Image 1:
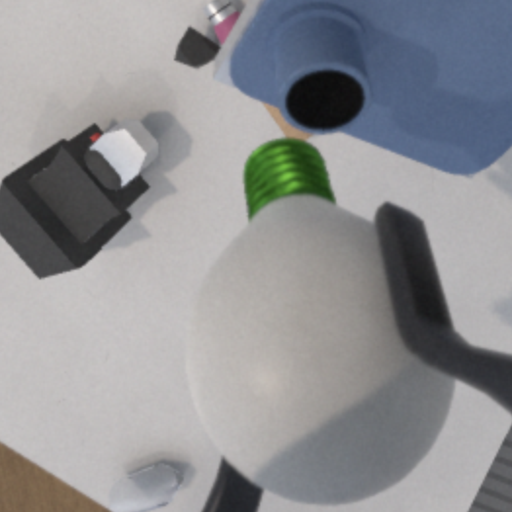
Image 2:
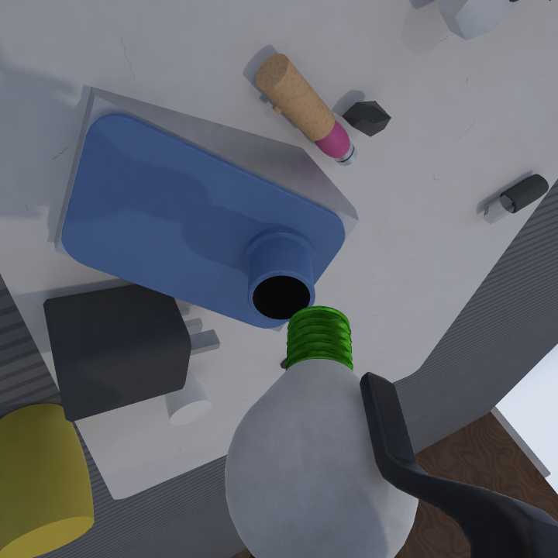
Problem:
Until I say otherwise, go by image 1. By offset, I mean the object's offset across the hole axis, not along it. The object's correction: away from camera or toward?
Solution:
Toward the camera.
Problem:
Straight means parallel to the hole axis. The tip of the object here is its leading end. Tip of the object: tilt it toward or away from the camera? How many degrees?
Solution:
Toward, 6°
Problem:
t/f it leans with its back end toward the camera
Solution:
true
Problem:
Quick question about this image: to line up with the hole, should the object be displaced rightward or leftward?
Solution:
It should be displaced rightward.
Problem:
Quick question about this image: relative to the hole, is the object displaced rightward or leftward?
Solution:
It's displaced leftward.
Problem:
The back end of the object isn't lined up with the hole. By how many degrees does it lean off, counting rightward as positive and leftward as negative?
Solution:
+5°
